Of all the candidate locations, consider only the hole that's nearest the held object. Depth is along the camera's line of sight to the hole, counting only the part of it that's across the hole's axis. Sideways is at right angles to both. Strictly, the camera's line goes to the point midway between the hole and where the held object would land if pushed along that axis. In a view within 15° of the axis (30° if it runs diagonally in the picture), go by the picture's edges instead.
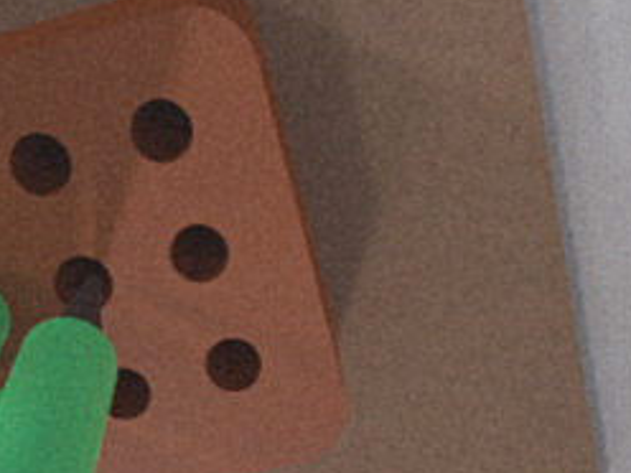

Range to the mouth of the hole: 21.1 cm
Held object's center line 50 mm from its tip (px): [53, 412]
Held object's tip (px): [94, 280]
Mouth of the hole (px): [83, 284]
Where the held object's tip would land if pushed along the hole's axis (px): [96, 274]

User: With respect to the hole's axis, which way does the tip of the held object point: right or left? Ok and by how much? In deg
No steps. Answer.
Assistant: 0 degrees

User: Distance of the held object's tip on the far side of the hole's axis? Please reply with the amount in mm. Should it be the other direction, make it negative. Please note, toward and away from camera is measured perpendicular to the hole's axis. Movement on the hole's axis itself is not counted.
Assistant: -2

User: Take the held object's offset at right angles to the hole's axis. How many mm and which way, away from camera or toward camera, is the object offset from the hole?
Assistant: 2 mm toward the camera.
